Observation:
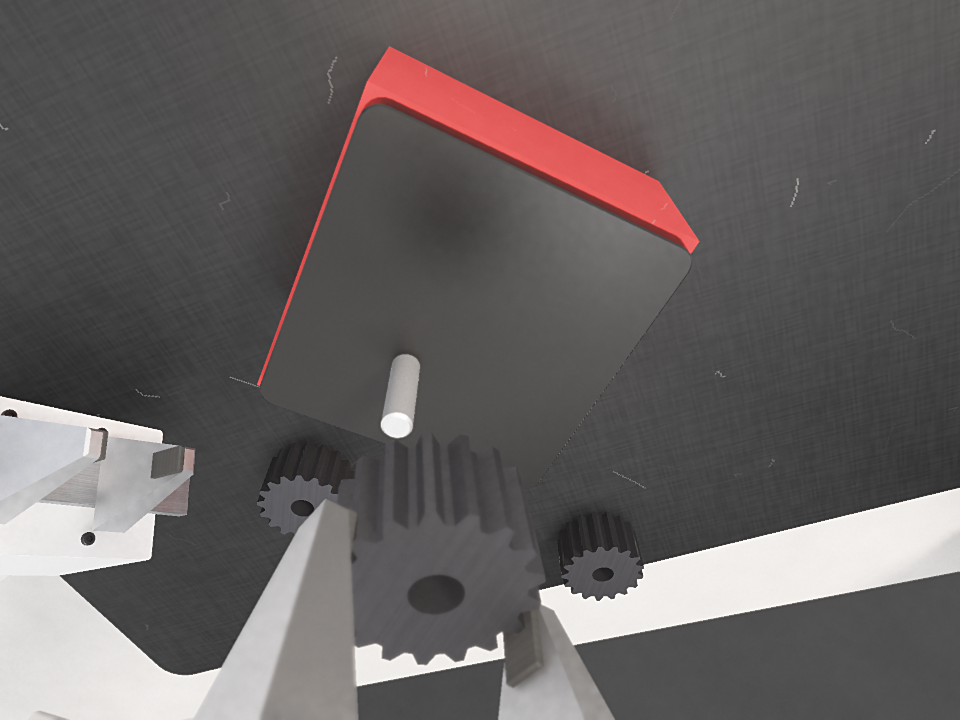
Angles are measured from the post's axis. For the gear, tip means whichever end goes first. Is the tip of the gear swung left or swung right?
It's swung left.
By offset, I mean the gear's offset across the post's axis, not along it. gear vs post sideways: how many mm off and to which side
11.0 mm, right
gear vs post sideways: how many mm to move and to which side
11.0 mm, left
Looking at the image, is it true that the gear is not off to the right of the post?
No
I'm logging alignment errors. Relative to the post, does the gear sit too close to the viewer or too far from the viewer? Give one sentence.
It sits too close to the viewer.
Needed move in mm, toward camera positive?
-17.1 mm
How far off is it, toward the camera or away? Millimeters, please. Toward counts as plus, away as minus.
+17.1 mm
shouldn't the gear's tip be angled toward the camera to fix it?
yes
